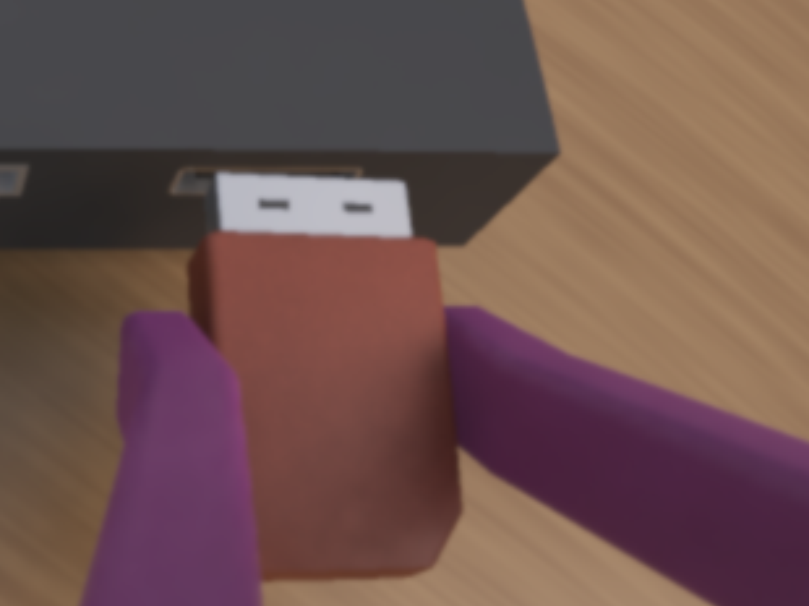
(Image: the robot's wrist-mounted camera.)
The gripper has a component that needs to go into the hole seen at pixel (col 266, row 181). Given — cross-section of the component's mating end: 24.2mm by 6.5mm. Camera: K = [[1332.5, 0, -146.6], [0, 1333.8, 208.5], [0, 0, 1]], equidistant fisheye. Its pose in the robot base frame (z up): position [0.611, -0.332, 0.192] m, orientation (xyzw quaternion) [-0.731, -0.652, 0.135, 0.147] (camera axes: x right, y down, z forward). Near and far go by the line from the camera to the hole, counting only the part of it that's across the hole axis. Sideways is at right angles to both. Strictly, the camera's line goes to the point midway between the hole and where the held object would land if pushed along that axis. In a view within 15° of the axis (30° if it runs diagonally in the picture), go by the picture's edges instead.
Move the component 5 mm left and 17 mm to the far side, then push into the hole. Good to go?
Yes. It's already straight, so go ahead.
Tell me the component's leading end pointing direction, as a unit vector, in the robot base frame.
[-0.99, 0.15, -0.01]
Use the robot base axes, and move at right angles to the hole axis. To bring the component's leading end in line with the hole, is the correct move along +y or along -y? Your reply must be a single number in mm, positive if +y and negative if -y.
1
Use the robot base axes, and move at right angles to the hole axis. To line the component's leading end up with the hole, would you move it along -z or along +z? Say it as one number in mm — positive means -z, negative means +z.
17
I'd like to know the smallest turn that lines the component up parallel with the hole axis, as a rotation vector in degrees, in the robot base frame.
[0, 1, 2]
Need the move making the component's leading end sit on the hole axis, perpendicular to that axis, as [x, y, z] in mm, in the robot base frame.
[0.1, 1.0, -17.2]
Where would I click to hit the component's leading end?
(305, 187)
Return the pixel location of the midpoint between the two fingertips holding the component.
(308, 366)
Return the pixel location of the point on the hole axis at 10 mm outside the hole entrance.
(275, 250)
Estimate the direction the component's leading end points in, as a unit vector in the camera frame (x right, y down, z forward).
[0.04, -0.91, 0.40]
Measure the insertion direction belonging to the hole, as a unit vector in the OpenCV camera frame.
[0.00, -0.92, 0.39]
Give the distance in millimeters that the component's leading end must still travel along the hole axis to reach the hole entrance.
9 mm
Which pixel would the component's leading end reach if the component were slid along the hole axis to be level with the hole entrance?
(295, 124)
